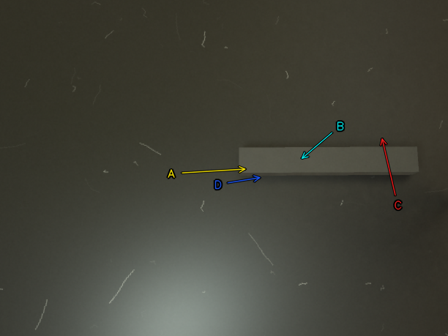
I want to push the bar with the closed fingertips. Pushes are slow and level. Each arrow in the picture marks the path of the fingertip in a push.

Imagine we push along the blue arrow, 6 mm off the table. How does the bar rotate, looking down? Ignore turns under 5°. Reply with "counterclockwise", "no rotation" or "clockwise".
no rotation
